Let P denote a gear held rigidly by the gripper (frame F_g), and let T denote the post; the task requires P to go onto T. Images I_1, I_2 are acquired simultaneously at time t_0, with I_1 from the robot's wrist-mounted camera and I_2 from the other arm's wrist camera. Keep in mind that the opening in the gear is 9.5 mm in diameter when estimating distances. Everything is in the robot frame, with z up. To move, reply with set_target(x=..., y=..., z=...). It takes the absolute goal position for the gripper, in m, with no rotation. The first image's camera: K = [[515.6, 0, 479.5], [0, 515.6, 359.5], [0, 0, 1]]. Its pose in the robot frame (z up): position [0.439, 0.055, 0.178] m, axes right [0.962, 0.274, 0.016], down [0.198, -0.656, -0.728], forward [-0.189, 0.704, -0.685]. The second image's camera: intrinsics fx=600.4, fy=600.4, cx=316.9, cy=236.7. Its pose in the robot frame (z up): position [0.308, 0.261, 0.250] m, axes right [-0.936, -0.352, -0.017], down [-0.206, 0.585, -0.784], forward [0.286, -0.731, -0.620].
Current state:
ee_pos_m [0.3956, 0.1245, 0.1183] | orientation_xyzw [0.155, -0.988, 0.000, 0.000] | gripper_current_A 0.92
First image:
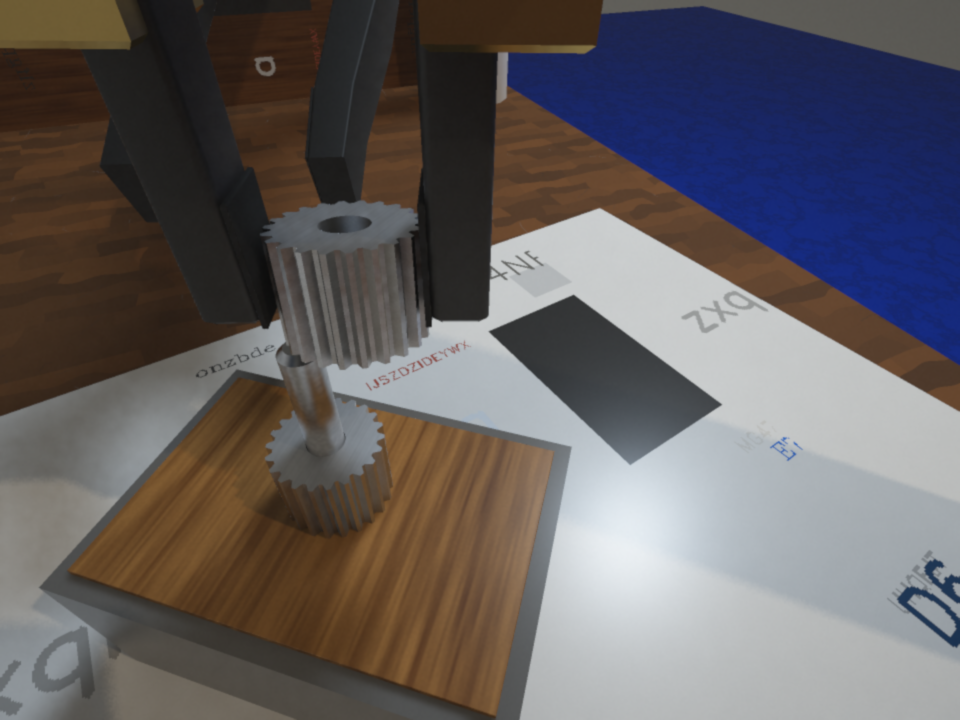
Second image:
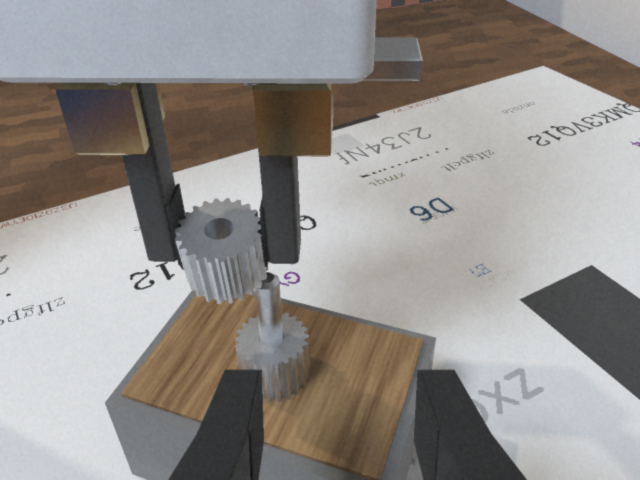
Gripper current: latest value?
0.92 A
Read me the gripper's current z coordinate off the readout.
0.1183 m
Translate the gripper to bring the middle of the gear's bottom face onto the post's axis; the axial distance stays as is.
set_target(x=0.3832, y=0.1197, z=0.1183)
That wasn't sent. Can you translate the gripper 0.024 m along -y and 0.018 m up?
set_target(x=0.3956, y=0.1005, z=0.1363)
